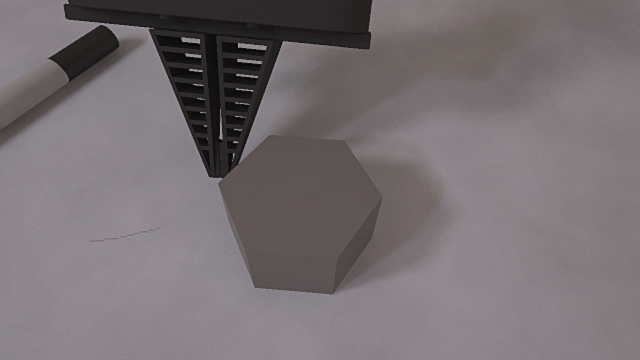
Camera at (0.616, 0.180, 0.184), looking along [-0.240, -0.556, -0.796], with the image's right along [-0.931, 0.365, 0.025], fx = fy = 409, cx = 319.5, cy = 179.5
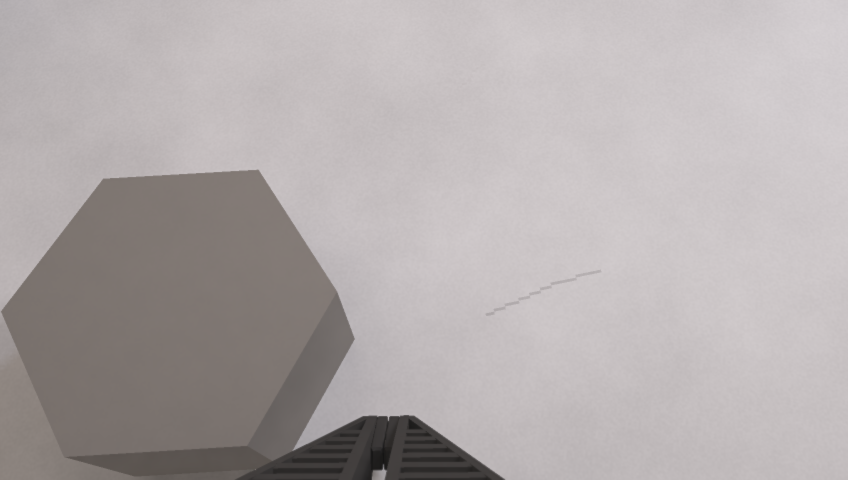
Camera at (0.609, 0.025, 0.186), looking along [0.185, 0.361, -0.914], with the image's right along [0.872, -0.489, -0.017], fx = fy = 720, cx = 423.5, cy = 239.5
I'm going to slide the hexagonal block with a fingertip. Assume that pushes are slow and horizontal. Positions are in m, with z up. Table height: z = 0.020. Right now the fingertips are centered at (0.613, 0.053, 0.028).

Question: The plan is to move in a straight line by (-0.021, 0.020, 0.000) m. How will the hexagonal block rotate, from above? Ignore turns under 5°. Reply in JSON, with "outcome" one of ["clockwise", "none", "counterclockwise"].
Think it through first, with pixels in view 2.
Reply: The push goes from (388, 425) to (260, 394).
In view 2, it goes mostly left.
The center of mass is at (195, 326). Projected to the push's height, it's at (206, 337).
The push's line passes below the center of mass.
Pushing left, below the center of mass, turns it clockwise.
Answer: {"outcome": "clockwise"}
